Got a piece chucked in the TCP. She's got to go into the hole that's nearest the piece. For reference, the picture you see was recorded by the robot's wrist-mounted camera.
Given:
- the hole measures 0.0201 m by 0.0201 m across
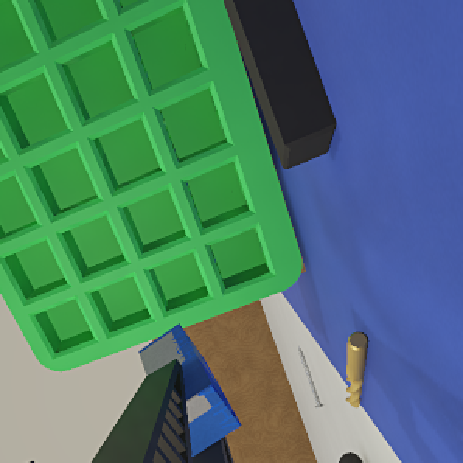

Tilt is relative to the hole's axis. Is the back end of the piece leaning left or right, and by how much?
Right, 11°

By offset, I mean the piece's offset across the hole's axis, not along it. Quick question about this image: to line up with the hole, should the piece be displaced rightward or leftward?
It should be displaced rightward.

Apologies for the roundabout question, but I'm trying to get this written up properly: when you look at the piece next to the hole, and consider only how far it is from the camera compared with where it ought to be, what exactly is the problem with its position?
It's too far from the camera

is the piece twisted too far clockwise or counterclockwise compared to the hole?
counterclockwise
